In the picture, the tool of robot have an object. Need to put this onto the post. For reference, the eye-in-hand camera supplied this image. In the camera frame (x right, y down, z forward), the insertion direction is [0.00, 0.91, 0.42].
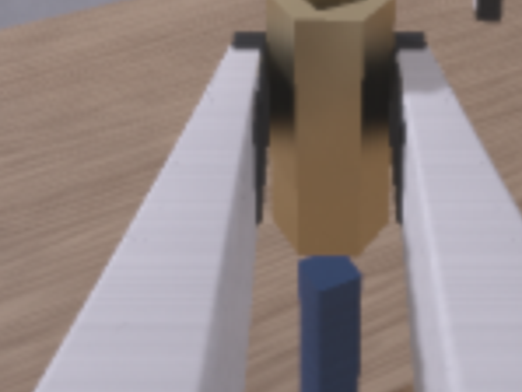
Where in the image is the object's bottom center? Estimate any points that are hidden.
(330,222)

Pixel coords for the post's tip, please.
(329,268)

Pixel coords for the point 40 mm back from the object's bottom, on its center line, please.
(330,36)

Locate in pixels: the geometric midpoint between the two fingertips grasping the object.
(329,76)

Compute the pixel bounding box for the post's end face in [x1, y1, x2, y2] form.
[296, 245, 363, 292]

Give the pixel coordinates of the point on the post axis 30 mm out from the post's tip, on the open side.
(330,138)

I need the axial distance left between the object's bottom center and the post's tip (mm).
11.1 mm

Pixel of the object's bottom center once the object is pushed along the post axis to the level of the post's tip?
(330,268)

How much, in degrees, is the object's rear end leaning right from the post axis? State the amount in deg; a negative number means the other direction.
-0.1

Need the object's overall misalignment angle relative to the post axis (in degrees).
0.2°

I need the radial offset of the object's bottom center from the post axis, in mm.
0.1 mm
